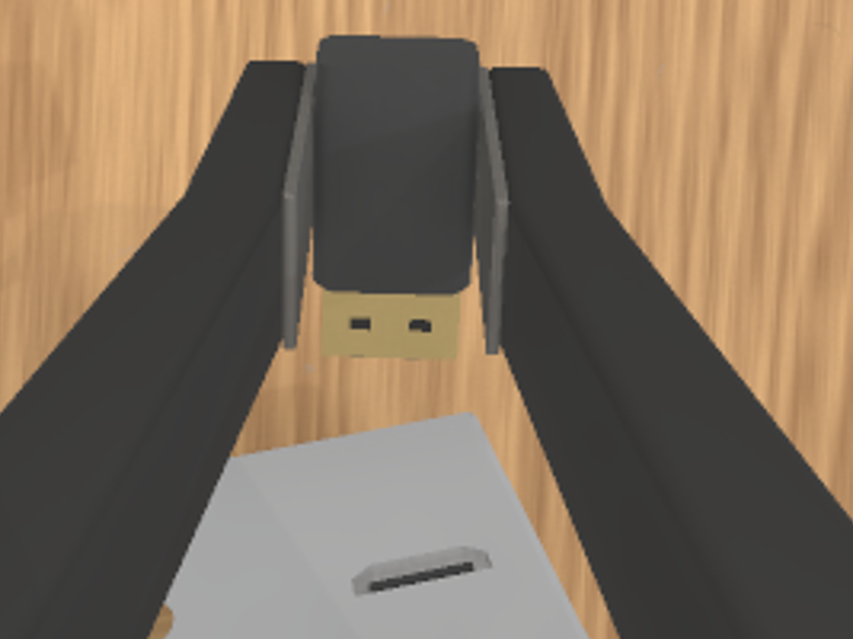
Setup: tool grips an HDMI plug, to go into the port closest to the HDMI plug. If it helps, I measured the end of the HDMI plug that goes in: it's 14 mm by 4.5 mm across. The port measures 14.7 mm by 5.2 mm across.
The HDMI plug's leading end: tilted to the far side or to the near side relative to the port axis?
far side

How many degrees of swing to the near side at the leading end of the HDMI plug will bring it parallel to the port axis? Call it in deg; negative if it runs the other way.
17
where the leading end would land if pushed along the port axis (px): [419, 568]
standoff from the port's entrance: 24 mm
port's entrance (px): [420, 568]

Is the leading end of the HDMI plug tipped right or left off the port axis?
left

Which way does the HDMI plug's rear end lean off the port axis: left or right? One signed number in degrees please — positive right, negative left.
8
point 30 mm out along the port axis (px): [382, 290]

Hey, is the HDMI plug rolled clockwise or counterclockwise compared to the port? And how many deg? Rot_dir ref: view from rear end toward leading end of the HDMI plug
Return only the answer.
clockwise, 10°

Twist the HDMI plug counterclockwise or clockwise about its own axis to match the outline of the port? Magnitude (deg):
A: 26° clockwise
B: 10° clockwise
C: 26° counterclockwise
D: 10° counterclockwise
D
